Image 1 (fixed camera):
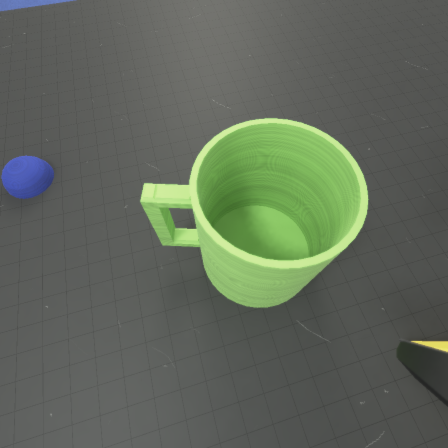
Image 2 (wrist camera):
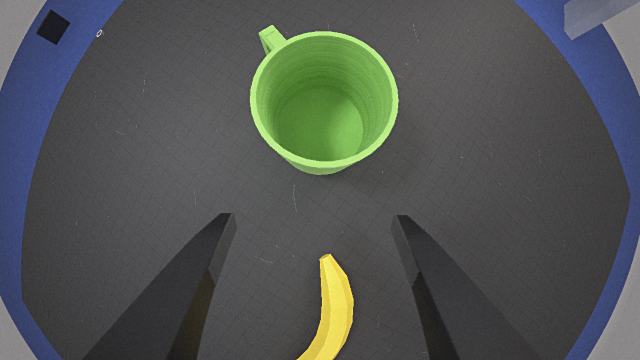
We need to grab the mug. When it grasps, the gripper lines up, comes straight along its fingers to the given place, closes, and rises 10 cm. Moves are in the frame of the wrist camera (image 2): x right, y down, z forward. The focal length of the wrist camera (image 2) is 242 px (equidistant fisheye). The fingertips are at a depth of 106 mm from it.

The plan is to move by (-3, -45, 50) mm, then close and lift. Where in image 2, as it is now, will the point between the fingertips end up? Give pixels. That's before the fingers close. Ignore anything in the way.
(311, 140)

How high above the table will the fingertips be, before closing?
73 mm

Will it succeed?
No

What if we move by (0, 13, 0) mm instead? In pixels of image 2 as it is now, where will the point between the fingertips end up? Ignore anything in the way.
(314, 249)
